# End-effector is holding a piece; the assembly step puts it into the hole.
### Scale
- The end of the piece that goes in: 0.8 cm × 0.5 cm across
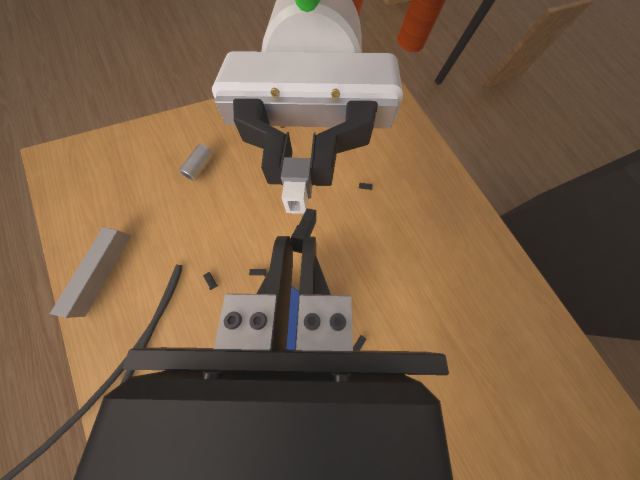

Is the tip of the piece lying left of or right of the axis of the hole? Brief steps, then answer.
Leading end at [311, 214], hole at [294, 206]
Gap along the axis ≈ 1.7 mm
Pushed straight in, it lands at [312, 212]
Its miss has a component of 17.9 px right
Scale that way ≈ 2.08 px/mm
Offset = 17.9 / 2.08 = 8.6 mm
So: right
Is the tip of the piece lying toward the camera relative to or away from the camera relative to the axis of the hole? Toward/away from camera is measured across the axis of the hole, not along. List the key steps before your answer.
Leading end at [311, 214], hole at [294, 206]
Gap along the axis ≈ 1.7 mm
Pushed straight in, it lands at [312, 212]
Its miss has a component of 3.5 px away from the camera
Scale that way ≈ 1.1 px/mm
Offset = 3.5 / 1.1 = 3.2 mm
So: away
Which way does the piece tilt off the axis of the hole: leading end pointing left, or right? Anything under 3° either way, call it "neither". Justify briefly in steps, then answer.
Leading end at [311, 214]
20 mm back along its center line: [298, 244]
If it were straight, that would be at [308, 253]
The difference has a component of 11.0 px left
At about 2.28 px/mm, that's 11.0 / 2.28 = 4.8 mm
Its back end leans asin(4.8 / 20) = 14° that way, so its leading end points right
So: right
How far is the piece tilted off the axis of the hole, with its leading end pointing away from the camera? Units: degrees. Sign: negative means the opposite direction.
16
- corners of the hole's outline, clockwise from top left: [286, 200], [299, 201], [301, 211], [290, 210]
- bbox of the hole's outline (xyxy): [286, 200, 301, 211]
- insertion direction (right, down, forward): [0.05, -0.90, 0.43]
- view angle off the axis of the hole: 58°
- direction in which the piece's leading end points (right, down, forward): [0.24, -0.71, 0.66]
